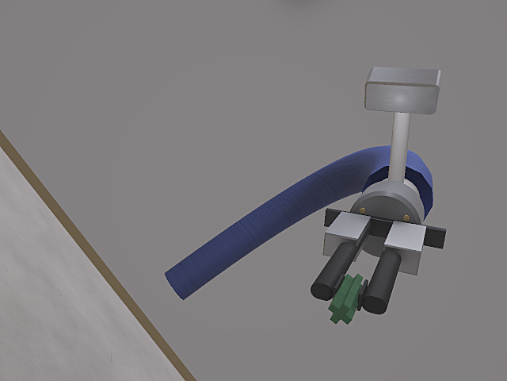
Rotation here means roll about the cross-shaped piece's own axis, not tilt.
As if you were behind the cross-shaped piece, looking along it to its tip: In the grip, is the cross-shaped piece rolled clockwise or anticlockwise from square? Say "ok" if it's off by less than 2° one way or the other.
Anticlockwise
